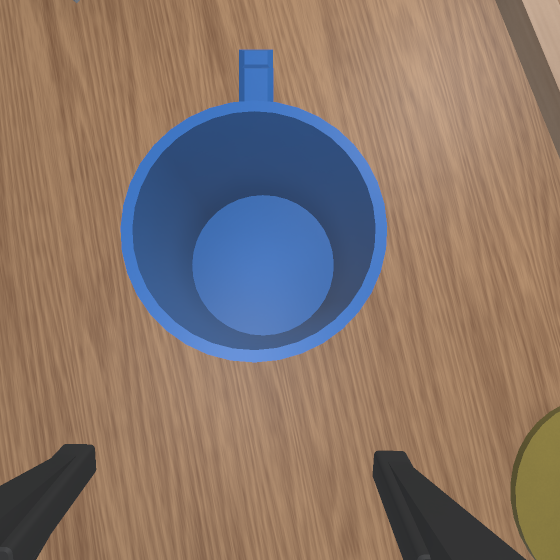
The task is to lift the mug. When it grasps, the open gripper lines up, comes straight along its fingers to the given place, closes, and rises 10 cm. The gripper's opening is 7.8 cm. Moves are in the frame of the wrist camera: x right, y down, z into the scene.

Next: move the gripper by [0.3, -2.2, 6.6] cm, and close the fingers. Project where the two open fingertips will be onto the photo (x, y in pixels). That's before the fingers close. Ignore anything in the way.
[174, 341] and [344, 345]

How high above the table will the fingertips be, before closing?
2.0 cm

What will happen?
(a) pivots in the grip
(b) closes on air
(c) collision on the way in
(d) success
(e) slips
e
